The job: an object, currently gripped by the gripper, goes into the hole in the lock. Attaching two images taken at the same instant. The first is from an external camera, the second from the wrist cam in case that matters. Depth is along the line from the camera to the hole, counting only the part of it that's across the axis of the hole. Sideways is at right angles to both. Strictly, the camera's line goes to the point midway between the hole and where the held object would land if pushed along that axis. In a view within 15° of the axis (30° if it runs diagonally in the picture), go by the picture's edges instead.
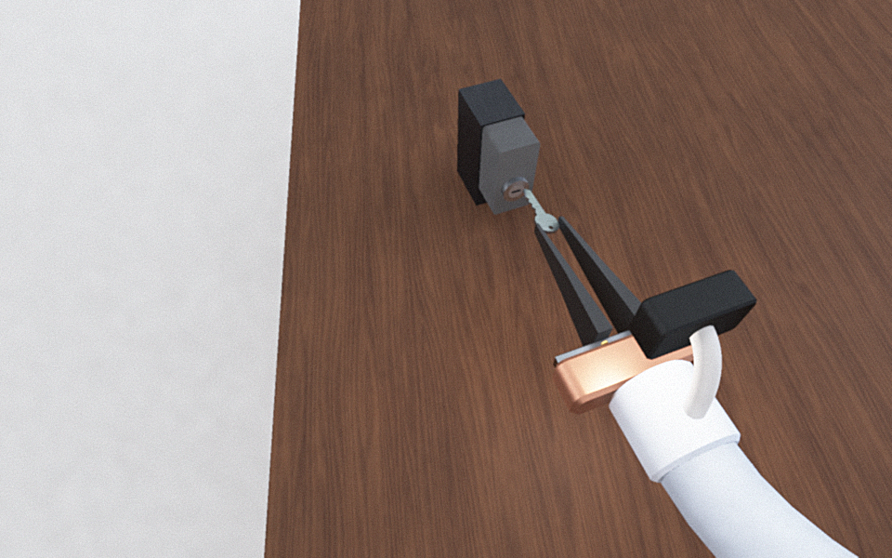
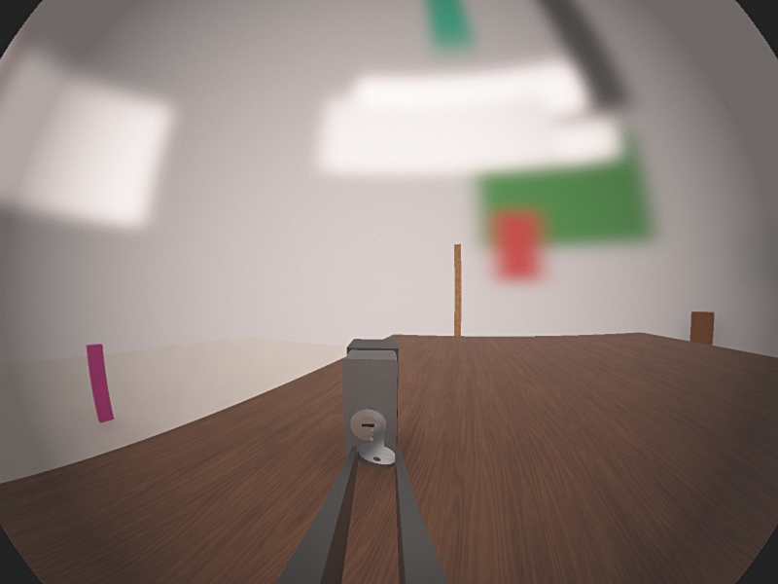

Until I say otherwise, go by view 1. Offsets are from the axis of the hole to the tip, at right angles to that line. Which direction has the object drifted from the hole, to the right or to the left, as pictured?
It has drifted to the right.
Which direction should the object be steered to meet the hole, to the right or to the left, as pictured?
It should be steered to the left.
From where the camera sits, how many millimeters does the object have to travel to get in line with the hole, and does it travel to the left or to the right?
6.3 mm, to the left
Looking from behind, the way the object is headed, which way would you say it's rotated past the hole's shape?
Clockwise.
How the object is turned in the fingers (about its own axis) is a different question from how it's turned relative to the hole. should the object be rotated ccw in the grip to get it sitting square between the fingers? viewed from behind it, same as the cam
yes
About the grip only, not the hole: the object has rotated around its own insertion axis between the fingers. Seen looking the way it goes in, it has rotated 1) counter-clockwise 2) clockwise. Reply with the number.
2
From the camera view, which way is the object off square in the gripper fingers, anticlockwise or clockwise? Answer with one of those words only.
clockwise
